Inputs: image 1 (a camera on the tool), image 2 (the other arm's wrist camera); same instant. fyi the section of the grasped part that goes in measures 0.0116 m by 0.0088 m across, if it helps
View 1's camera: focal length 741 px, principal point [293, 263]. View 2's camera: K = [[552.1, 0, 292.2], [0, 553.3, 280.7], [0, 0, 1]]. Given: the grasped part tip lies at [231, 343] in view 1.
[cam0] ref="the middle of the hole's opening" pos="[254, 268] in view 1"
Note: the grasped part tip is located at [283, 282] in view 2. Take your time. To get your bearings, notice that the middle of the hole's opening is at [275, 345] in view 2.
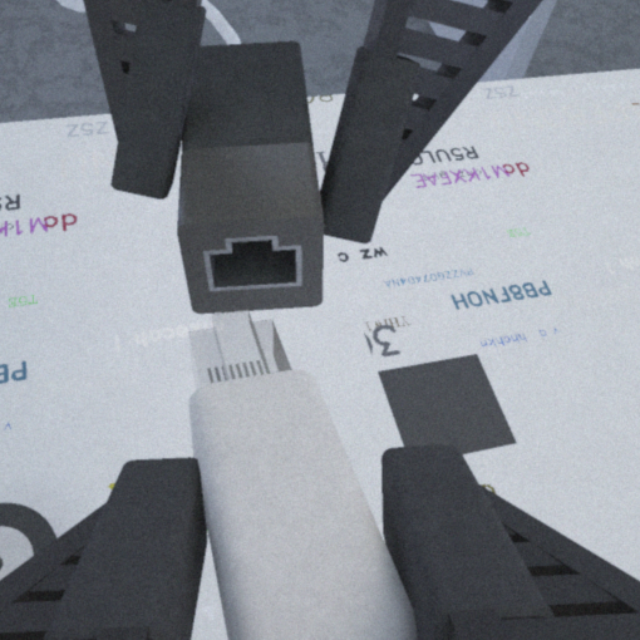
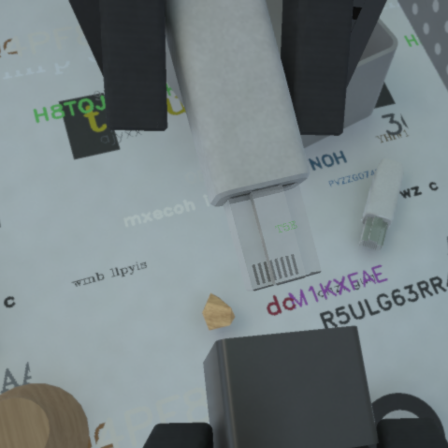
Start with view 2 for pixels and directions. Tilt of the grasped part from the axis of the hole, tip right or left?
Right
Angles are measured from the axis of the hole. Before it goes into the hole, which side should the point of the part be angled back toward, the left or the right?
It should be angled back toward the left.
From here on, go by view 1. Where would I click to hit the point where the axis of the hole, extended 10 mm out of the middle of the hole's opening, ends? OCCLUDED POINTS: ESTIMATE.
[256, 323]
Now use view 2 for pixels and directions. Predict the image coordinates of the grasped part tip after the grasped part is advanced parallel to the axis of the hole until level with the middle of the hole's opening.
[293, 347]
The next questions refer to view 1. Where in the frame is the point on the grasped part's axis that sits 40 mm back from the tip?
[306, 595]
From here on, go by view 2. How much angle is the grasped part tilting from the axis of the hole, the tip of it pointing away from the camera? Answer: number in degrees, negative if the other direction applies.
18
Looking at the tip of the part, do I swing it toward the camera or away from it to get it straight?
Toward
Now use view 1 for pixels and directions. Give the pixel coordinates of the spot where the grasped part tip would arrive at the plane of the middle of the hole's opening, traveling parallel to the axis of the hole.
[231, 284]
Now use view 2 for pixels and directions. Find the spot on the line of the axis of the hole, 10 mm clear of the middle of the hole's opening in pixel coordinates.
[266, 283]
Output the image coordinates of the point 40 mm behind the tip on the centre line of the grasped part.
[219, 40]
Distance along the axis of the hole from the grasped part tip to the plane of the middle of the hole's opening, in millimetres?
10.9 mm
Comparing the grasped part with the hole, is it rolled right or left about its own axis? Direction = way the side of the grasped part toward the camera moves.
Left
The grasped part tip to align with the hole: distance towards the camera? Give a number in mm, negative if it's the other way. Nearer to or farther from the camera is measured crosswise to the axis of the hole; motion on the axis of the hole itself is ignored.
4.0
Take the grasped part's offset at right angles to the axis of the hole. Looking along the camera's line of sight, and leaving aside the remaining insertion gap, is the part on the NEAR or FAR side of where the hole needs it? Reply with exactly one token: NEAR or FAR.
FAR
